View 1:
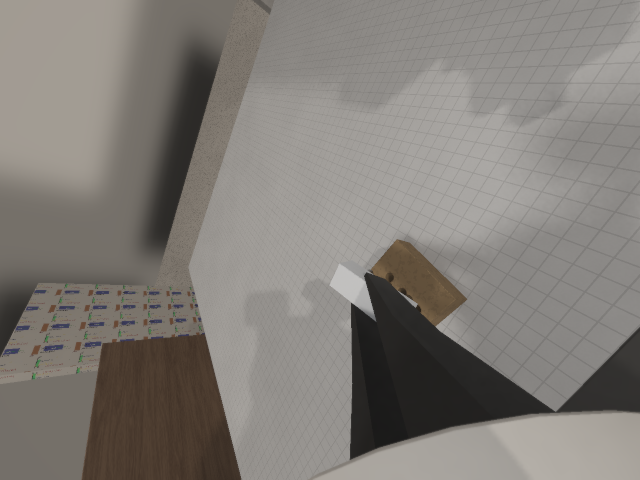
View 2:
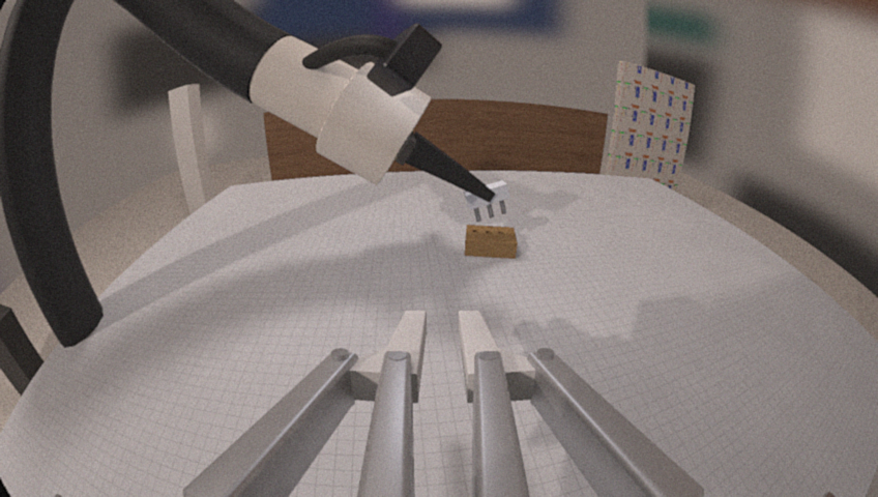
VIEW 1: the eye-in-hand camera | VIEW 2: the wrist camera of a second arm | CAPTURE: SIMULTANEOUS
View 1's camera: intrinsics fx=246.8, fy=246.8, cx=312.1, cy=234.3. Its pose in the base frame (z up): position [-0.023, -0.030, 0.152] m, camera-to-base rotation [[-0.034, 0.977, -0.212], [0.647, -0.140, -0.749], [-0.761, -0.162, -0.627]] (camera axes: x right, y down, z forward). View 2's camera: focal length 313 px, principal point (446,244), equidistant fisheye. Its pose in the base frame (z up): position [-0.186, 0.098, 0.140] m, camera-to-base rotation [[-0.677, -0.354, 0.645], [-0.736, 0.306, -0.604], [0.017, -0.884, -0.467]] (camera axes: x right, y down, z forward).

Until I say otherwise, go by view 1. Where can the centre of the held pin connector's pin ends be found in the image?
(387,285)
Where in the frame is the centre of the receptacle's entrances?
(401,292)
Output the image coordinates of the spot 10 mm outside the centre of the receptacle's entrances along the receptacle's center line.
(391,292)
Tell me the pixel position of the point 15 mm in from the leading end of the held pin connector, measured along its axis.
(376,291)
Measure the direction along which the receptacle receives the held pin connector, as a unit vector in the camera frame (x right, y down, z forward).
[0.76, 0.16, 0.63]
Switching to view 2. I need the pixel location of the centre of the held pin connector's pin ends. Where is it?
(491,217)
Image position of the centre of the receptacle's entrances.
(488,231)
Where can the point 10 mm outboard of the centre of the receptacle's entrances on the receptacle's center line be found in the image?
(489,221)
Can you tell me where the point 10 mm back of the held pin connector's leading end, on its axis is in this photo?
(489,207)
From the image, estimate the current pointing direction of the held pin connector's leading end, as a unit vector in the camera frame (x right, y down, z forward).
[0.27, 0.86, 0.43]
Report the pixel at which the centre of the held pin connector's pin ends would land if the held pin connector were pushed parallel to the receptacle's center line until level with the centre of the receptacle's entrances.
(490,233)
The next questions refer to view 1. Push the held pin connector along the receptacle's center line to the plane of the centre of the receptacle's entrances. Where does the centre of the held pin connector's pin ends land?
(403,286)
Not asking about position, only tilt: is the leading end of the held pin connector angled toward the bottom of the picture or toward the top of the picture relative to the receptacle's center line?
up
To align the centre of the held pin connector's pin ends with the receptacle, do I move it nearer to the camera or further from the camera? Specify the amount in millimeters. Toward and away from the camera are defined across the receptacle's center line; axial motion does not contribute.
2 mm further
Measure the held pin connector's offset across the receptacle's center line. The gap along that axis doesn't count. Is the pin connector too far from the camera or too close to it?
Too close to the camera, by 2 mm.
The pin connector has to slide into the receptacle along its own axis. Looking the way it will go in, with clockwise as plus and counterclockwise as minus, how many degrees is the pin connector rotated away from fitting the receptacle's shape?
-13°
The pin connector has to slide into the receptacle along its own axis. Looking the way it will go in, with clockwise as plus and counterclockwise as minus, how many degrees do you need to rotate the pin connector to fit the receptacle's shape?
+13°
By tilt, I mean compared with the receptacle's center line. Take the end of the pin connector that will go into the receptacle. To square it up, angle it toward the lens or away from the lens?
Toward the lens
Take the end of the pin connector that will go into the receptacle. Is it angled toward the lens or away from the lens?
Away from the lens
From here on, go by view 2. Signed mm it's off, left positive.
-2 mm
